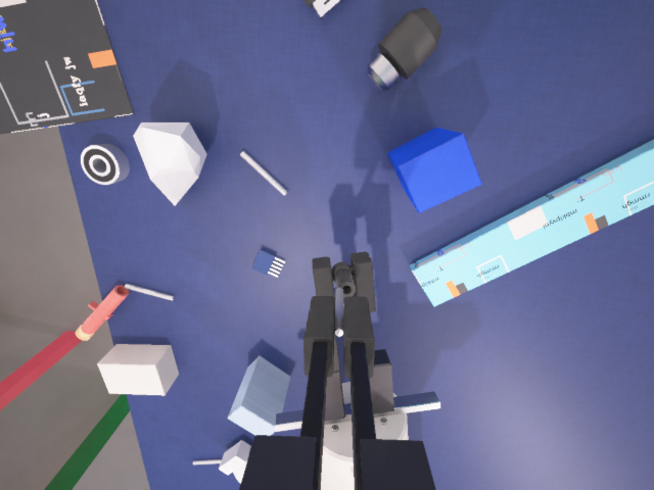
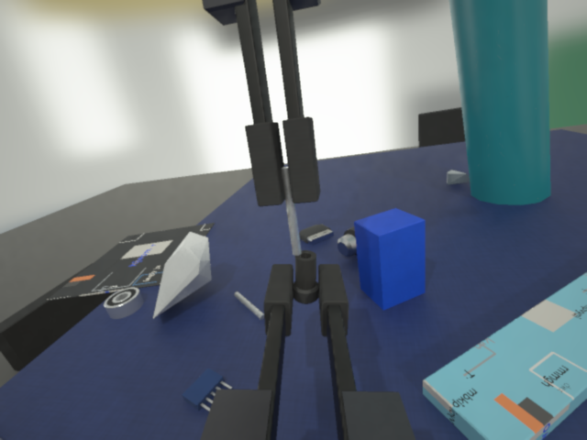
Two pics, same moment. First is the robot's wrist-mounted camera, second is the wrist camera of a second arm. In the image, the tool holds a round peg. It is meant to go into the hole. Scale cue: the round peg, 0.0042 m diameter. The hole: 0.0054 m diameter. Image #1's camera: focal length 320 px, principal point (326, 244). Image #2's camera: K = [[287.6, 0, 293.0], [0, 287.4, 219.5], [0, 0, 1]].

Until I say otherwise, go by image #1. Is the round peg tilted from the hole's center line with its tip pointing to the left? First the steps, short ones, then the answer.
Tip at (339, 290)
30 mm back along its center line: (339, 319)
If it were straight, that would be at (346, 322)
The difference has a component of 6.4 px to the left
At about 2.14 px/mm, that's 6.4 / 2.14 = 3.0 mm
Its back end leans asin(3.0 / 30) = 6° that way, so its tip points to the right
Answer: no

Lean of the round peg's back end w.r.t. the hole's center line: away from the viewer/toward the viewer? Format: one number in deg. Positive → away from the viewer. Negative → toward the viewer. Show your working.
Tip at (339, 290)
30 mm back along its center line: (339, 319)
If it were straight, that would be at (346, 322)
The difference has a component of 4.9 px toward the viewer
At about 1.78 px/mm, that's 4.9 / 1.78 = 2.8 mm
Its back end leans asin(2.8 / 30) = 5° that way, so its tip points away from the viewer
Answer: -5

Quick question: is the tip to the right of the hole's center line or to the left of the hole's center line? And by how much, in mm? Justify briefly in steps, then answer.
Tip at (339, 290), hole at (346, 289)
Gap along the axis ≈ 0.4 mm
Pushed straight in, it lands at (339, 290)
Its miss has a component of 7.1 px to the left
Scale that way ≈ 1.8 px/mm
Offset = 7.1 / 1.8 = 3.9 mm
Answer: 3.9 mm left
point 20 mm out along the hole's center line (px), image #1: (352, 310)
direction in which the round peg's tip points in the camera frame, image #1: [0.04, -0.31, 0.95]
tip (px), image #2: (297, 254)
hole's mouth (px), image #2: (305, 255)
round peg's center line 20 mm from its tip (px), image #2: (291, 214)
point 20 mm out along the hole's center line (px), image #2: (305, 216)
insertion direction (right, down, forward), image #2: [0.02, 0.92, 0.38]
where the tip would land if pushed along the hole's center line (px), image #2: (297, 254)
